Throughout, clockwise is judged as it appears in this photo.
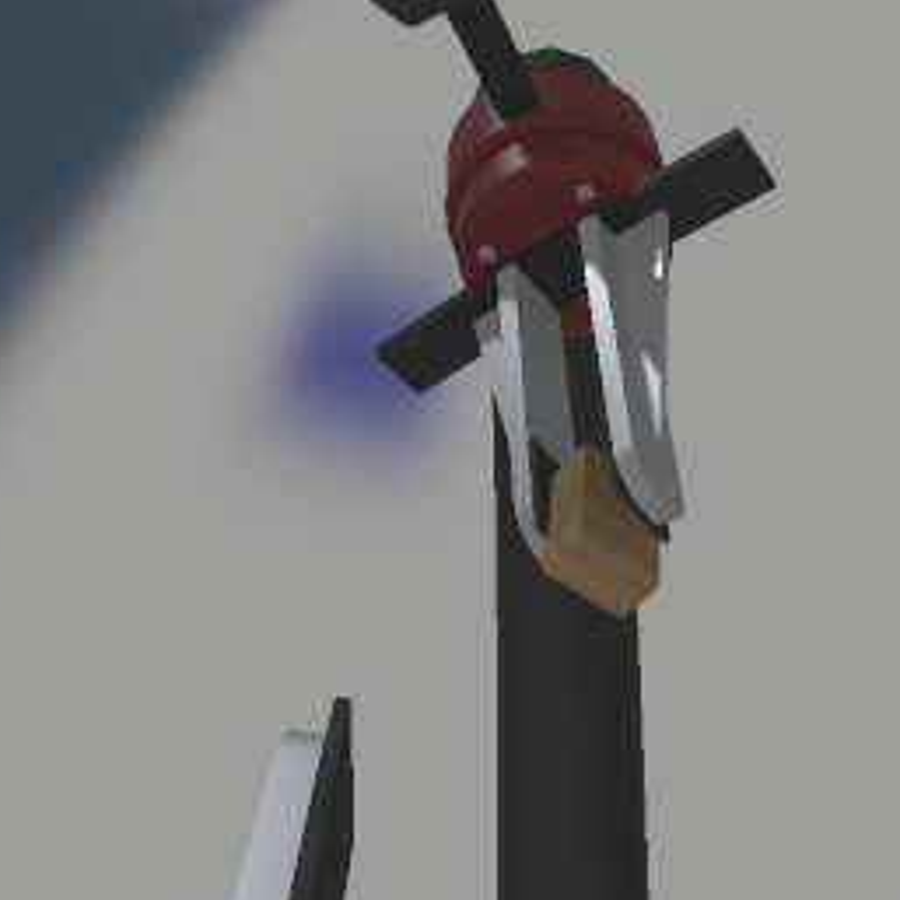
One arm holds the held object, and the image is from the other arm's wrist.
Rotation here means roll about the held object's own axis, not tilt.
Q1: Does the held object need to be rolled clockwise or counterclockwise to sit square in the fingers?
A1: clockwise
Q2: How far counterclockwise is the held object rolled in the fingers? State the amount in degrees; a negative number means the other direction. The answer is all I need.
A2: 18
